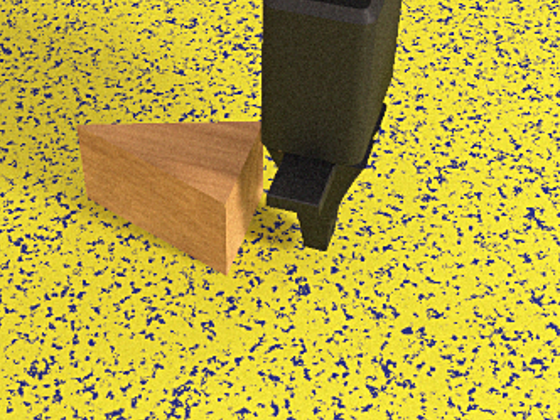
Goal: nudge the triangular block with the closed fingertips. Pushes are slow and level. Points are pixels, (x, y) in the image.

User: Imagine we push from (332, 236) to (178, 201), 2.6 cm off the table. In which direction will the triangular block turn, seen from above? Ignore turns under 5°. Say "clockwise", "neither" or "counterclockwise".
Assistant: clockwise
